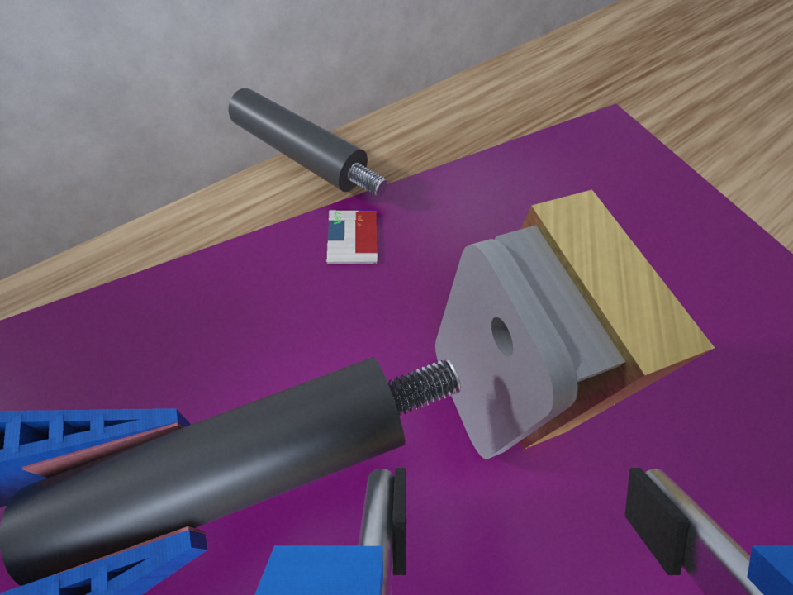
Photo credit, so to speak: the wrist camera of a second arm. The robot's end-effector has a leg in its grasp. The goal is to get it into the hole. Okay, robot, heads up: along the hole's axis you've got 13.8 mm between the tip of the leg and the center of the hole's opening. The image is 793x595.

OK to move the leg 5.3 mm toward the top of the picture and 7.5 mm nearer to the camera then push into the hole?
Yes. It's already straight, so go ahead.

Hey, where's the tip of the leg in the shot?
(452,375)

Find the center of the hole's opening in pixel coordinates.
(501,336)

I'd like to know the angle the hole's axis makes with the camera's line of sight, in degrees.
66°

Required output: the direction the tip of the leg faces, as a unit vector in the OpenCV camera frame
[0.92, -0.30, 0.24]

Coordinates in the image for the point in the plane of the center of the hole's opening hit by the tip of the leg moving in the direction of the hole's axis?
(498,359)
